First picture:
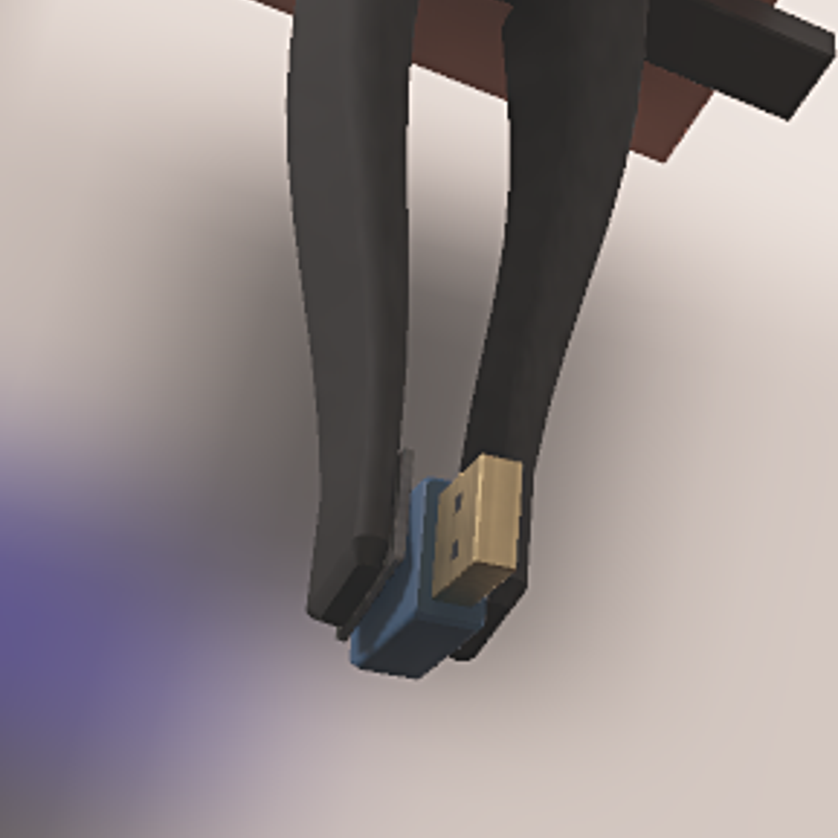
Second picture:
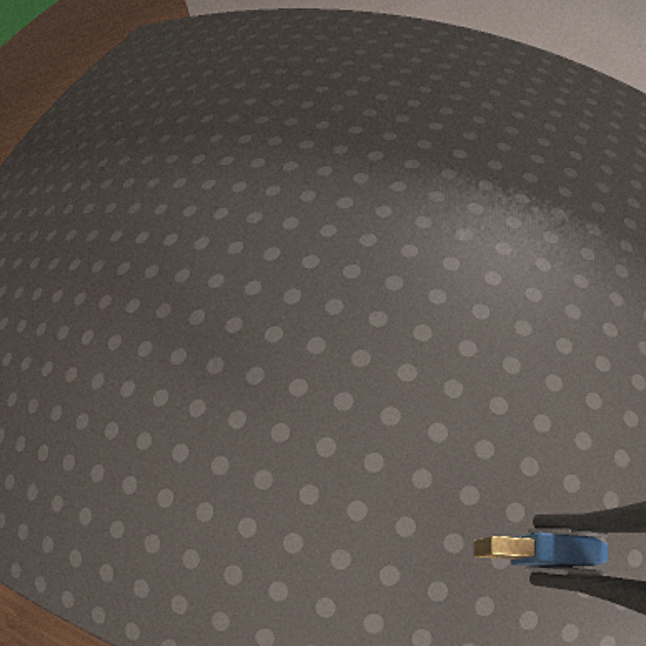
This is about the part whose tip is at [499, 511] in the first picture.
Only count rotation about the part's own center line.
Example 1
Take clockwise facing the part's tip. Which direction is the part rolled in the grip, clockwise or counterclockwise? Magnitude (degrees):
counterclockwise, 6°
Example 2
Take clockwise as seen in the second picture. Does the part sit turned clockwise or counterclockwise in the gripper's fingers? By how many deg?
counterclockwise, 6°
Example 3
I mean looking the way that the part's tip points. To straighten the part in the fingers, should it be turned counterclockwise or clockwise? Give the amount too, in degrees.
counterclockwise, 6°
